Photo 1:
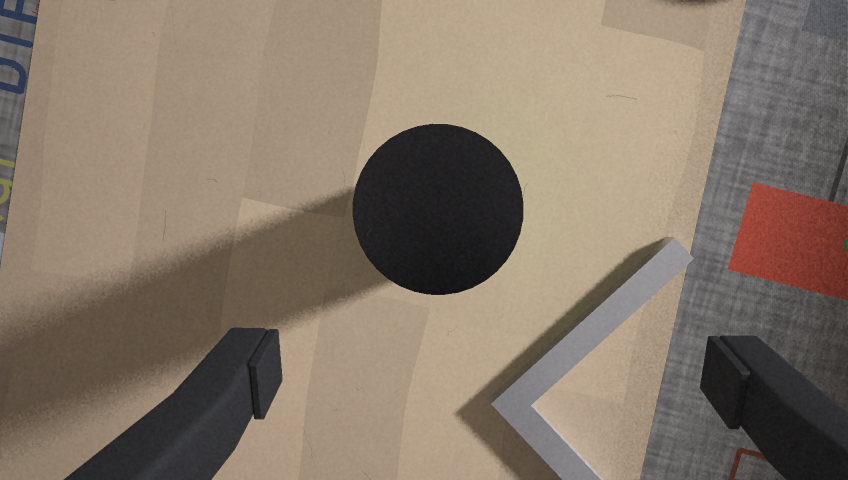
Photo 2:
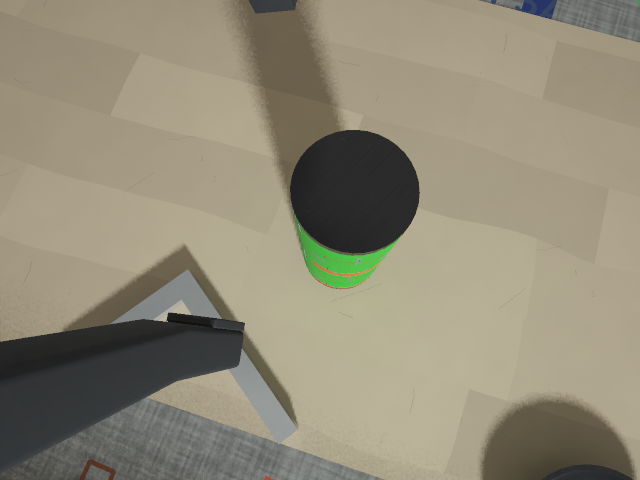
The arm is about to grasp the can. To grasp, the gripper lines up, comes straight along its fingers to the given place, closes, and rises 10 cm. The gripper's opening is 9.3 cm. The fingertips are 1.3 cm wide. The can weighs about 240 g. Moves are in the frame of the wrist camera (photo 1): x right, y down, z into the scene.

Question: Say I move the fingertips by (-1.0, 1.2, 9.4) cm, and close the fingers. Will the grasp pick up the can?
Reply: No.

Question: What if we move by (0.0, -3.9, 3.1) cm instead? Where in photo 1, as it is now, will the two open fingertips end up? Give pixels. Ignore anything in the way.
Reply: (307, 190) and (650, 193)

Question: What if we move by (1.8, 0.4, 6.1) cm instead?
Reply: (381, 332) and (673, 337)
